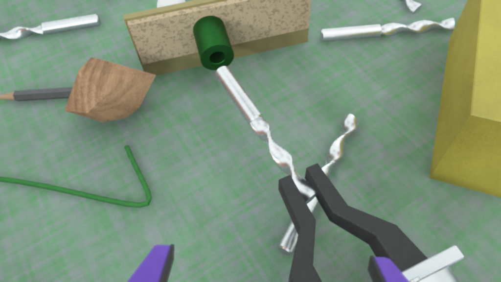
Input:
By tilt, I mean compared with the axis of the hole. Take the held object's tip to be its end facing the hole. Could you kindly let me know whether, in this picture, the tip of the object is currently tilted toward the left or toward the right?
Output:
The tip is tilted toward the left.
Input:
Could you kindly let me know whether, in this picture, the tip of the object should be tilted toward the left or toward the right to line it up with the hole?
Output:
The tip should be tilted toward the right.
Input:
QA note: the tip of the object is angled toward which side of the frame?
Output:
Left
